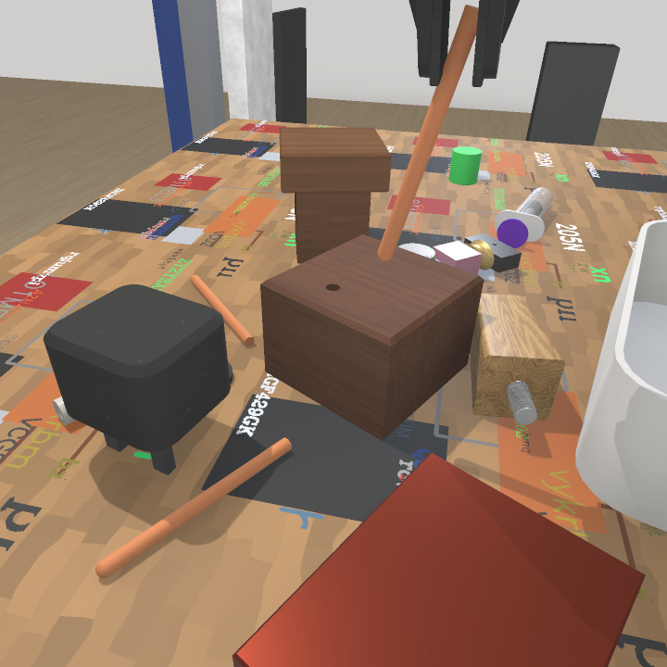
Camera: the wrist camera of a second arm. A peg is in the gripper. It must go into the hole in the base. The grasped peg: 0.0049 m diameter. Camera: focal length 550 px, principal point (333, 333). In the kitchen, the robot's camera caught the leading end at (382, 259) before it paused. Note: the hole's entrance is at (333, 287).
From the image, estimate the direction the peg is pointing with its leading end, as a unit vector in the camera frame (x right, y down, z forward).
[-0.25, 0.76, 0.60]
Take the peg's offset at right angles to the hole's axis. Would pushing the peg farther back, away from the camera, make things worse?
No
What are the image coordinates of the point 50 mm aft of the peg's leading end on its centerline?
(441, 98)
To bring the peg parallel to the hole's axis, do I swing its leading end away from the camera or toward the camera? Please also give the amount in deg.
Toward, 4°
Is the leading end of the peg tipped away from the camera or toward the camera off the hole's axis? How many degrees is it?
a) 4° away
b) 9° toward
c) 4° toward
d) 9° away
a
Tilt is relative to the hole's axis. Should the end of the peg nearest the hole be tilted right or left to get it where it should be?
right
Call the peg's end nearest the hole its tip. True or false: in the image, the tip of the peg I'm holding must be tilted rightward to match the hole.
True
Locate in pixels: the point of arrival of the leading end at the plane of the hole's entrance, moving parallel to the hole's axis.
(377, 323)
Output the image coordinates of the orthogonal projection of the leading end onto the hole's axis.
(334, 227)
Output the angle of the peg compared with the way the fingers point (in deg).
22°
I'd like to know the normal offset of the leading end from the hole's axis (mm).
29.0 mm
